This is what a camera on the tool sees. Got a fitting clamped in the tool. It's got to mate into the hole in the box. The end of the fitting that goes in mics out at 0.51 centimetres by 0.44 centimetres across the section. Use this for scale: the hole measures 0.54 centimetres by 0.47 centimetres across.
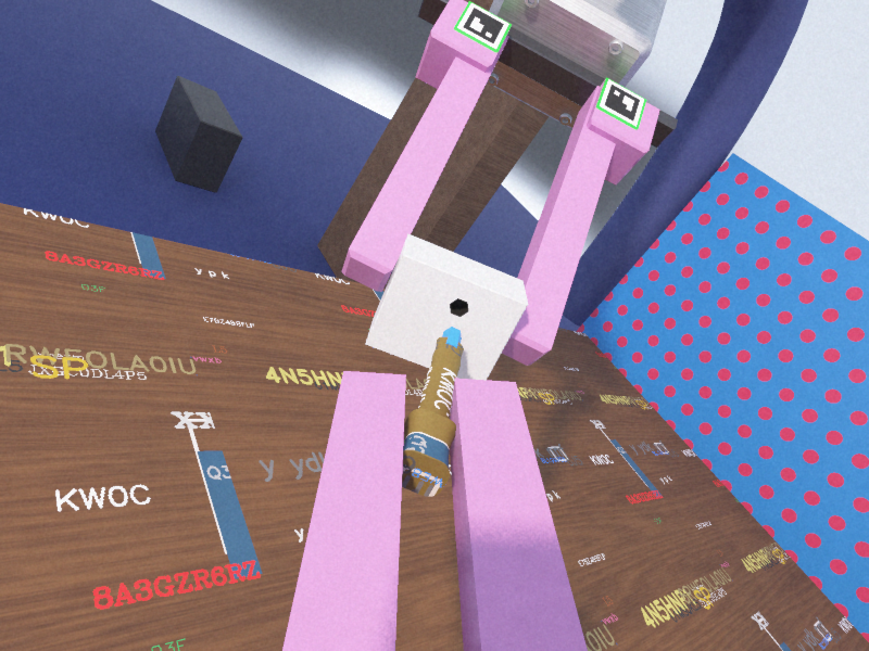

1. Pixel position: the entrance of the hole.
(459, 307)

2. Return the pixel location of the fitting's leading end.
(452, 334)

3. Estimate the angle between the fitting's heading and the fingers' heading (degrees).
10°

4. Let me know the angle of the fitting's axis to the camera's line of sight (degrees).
30°

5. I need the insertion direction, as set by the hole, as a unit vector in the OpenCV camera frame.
[0.04, -0.47, 0.88]

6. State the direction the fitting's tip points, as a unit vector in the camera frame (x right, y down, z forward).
[0.14, -0.48, 0.87]

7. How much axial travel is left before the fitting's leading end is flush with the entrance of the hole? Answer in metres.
0.008 m

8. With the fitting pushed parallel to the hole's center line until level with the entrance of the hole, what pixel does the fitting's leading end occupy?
(453, 319)

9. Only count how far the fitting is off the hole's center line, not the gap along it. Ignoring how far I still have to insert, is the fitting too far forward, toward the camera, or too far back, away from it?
It's too far back.

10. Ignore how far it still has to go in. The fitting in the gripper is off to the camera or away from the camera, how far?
Away from the camera, 4 mm.

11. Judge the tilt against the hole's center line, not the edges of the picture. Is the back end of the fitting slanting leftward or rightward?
It slants leftward.

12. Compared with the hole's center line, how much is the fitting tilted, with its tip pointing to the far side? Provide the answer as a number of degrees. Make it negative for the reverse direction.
-1

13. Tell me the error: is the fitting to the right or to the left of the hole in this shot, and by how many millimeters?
To the left, 1 millimeter

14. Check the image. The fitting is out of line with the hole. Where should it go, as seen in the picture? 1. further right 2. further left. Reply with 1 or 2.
1
